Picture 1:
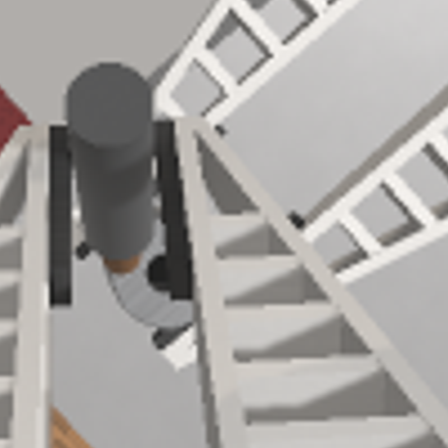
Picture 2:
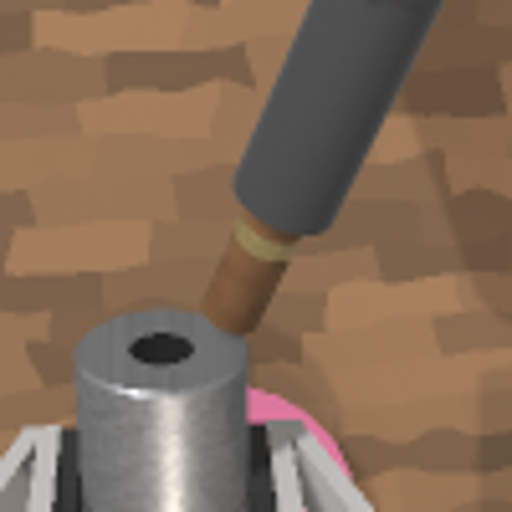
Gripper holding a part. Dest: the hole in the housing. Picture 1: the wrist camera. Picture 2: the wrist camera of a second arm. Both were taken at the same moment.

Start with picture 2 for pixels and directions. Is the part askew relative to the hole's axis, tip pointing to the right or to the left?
left
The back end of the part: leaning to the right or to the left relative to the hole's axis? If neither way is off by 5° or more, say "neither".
right
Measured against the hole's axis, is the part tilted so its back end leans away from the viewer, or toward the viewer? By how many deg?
12° toward
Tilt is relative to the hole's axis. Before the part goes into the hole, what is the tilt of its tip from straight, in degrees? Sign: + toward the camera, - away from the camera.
-12°
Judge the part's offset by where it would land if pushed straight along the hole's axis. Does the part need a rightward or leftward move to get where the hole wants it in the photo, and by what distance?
Leftward, 6.3 mm
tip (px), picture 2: [229, 314]
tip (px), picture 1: [121, 255]
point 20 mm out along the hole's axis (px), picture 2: [156, 144]
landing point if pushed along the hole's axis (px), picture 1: [120, 254]
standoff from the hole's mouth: 1.7 mm
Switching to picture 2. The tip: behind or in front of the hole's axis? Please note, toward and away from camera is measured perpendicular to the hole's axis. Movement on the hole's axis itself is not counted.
behind
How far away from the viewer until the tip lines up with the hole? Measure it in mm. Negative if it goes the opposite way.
-3.3
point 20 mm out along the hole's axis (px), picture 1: [180, 289]
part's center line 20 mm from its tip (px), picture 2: [310, 143]
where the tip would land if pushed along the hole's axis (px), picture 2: [229, 330]
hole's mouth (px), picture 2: [161, 349]
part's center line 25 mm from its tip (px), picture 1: [116, 198]
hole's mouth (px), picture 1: [167, 273]
